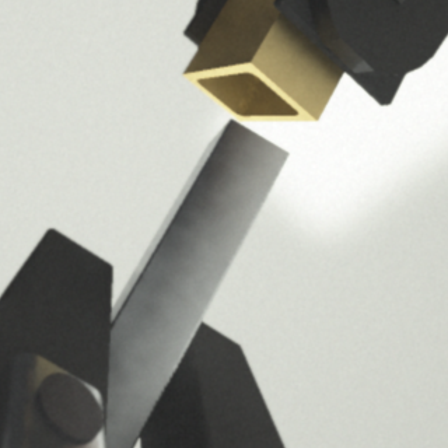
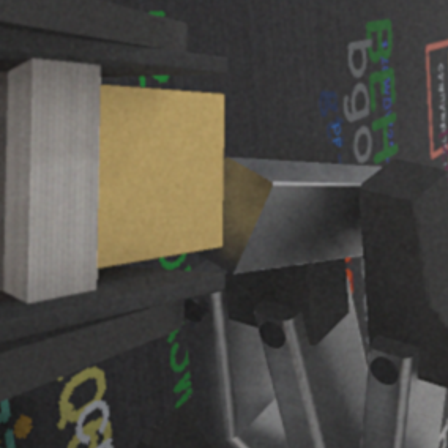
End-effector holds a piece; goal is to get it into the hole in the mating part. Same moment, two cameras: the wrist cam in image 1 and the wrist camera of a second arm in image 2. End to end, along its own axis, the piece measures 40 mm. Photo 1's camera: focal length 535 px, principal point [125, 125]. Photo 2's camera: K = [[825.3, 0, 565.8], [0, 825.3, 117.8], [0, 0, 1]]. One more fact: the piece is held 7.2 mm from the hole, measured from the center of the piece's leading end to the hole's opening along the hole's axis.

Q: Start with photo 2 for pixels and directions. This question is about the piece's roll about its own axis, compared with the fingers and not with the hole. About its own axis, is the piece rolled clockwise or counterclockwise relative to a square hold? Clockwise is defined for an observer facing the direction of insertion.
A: counterclockwise

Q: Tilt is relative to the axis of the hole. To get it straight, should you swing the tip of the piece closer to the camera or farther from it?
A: farther

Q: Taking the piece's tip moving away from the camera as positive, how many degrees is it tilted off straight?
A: -2.1°

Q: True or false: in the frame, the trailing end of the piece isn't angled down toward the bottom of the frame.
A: False

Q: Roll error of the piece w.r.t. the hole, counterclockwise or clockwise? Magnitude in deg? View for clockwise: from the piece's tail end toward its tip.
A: counterclockwise, 24.3°
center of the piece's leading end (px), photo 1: [245, 148]
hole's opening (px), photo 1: [244, 96]
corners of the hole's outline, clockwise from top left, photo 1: [193, 79], [251, 71], [303, 115], [238, 116]
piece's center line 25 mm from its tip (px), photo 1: [132, 350]
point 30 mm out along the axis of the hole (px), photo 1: [120, 309]
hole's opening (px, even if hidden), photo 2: [178, 169]
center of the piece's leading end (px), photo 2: [229, 215]
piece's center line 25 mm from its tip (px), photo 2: [345, 210]
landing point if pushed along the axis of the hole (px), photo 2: [181, 220]
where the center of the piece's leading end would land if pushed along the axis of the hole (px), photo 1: [274, 97]
